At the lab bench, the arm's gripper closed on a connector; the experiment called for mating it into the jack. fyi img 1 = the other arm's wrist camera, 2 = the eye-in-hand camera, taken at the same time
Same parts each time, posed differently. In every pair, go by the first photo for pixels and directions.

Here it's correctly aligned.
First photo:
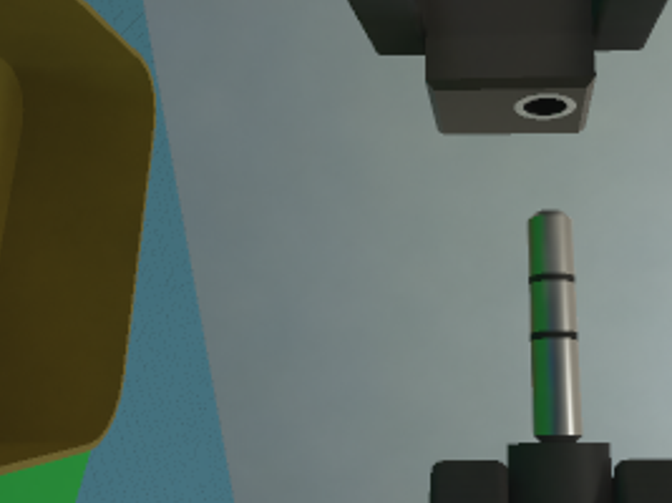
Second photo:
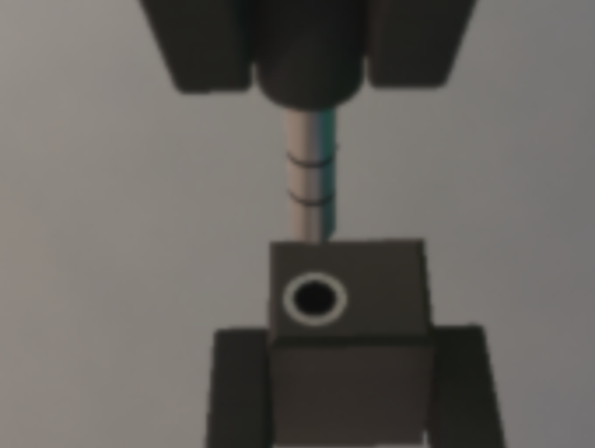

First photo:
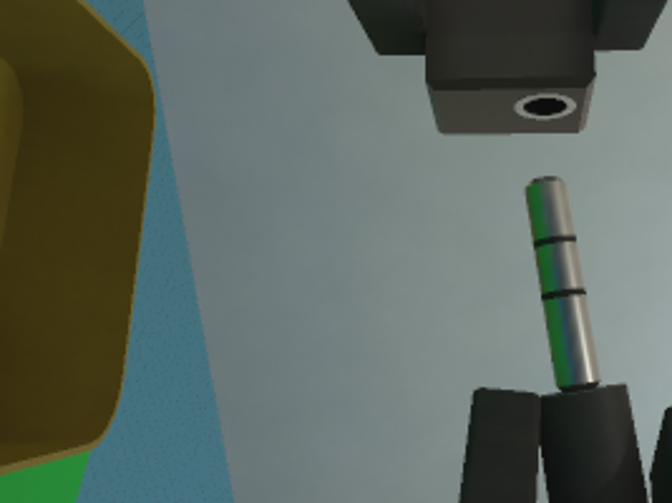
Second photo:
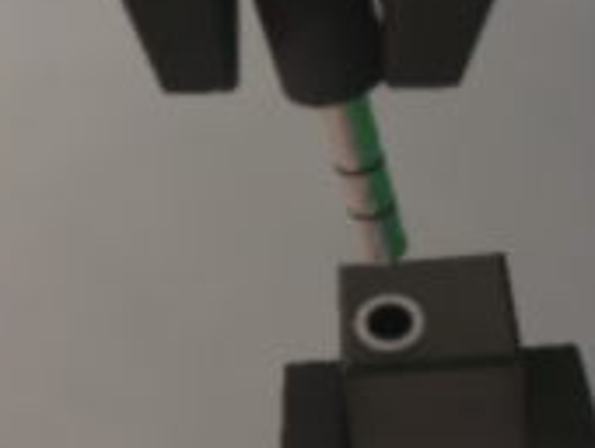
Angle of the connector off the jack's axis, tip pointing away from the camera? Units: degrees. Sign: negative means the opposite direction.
-6

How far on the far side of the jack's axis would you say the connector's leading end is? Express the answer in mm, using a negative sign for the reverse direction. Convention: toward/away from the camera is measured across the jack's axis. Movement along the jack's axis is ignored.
3.5
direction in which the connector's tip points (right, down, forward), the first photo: [-0.14, -0.94, 0.32]
